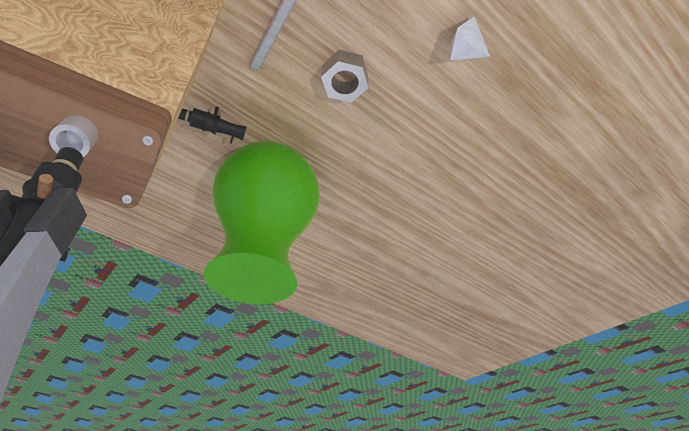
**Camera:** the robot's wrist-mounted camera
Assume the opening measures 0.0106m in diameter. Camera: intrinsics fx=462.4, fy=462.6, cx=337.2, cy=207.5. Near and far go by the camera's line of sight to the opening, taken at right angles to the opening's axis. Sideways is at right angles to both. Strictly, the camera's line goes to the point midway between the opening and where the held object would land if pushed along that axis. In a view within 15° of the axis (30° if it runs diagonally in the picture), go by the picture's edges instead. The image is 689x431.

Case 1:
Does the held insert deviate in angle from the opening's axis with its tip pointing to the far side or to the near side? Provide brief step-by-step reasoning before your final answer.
Tip at (71, 155)
10 mm back along its center line: (62, 172)
If it were straight, that would be at (62, 166)
The difference has a component of 5.3 px to the far side
At about 2.26 px/mm, that's 5.3 / 2.26 = 2.3 mm
Its tail end leans asin(2.3 / 10) = 13° that way, so its tip points to the near side
Answer: near side

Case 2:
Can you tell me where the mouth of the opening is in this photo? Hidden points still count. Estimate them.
(69, 142)

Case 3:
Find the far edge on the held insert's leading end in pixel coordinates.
(65, 161)

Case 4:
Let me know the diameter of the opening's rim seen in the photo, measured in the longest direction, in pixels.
29 px

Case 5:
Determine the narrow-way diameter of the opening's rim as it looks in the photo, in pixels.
22 px

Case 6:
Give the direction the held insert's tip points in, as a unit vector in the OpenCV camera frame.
[-0.05, -0.71, 0.70]

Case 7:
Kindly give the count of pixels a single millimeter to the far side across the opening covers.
2.1

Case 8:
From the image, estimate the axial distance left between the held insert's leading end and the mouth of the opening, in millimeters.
11.2 mm

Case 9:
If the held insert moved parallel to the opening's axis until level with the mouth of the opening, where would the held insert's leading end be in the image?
(80, 145)

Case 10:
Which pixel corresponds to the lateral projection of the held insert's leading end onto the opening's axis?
(59, 152)
